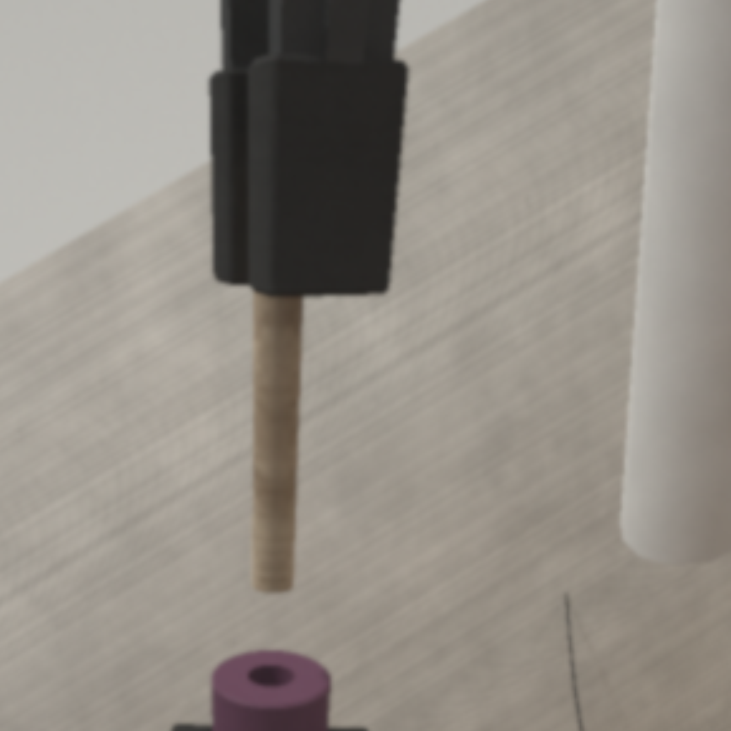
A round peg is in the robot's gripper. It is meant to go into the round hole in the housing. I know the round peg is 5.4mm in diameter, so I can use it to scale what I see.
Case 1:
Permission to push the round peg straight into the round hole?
Yes. It's lined up and straight, so guide it straight in.
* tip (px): (272, 585)
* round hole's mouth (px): (271, 675)
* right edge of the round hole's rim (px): (294, 676)
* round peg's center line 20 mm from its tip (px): (276, 415)
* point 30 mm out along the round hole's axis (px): (275, 443)
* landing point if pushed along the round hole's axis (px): (271, 675)
